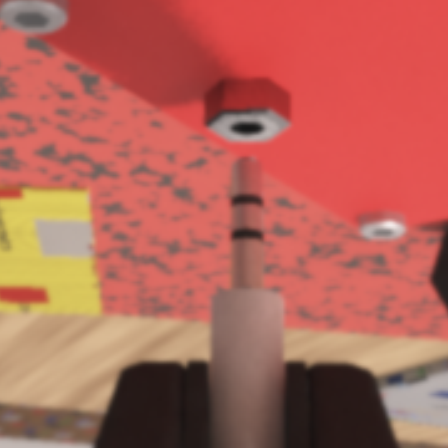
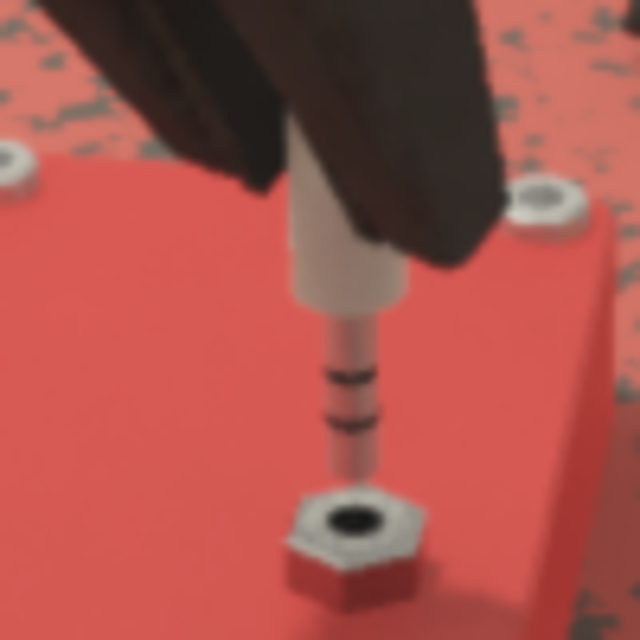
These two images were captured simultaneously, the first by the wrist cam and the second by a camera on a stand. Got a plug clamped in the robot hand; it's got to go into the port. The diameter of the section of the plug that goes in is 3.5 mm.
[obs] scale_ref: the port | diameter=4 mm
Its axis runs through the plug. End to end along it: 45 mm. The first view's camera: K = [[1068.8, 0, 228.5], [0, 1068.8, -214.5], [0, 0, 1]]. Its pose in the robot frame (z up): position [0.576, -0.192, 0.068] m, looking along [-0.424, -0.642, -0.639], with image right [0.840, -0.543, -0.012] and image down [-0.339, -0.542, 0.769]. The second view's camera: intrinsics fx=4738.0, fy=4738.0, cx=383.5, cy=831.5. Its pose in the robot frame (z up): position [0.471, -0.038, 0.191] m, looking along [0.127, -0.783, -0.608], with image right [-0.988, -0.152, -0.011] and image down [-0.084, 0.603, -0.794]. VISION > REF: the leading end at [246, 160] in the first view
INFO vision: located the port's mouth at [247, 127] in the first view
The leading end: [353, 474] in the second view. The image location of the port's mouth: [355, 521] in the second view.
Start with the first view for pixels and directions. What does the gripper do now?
It's lined up and straight, so guide it straight in.
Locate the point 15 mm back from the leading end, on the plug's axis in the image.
[246, 308]
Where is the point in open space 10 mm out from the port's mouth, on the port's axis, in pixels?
[247, 219]
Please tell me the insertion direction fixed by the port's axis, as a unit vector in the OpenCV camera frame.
[0.01, -0.77, 0.64]
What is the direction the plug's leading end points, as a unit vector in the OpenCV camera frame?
[0.01, -0.77, 0.64]
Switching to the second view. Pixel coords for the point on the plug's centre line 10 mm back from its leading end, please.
[350, 340]
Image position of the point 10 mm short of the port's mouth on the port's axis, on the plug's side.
[352, 389]
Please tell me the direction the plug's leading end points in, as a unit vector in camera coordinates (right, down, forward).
[0.01, 0.79, 0.61]
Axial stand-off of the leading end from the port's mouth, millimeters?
3.8 mm
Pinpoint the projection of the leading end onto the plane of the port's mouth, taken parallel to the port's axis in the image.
[353, 522]
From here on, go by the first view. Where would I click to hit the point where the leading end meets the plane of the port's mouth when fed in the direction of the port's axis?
[246, 127]
